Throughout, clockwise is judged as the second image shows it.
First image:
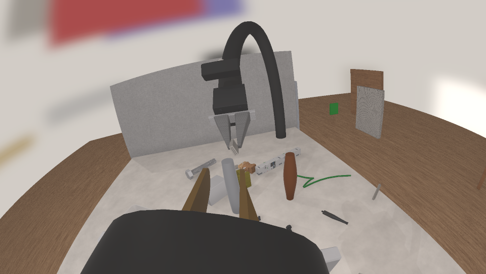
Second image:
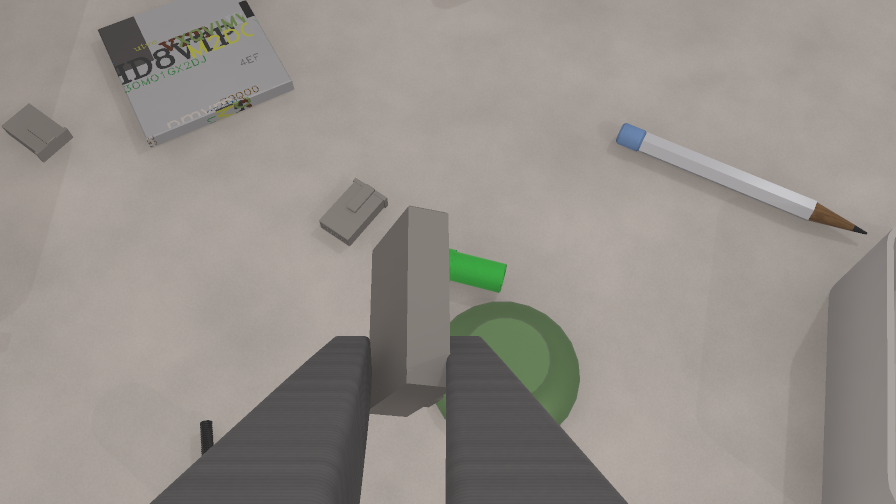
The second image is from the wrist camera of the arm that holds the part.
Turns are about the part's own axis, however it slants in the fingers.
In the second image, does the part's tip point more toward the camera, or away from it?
away
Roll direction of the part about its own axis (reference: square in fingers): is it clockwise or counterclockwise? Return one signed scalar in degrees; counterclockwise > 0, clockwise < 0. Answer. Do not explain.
-23
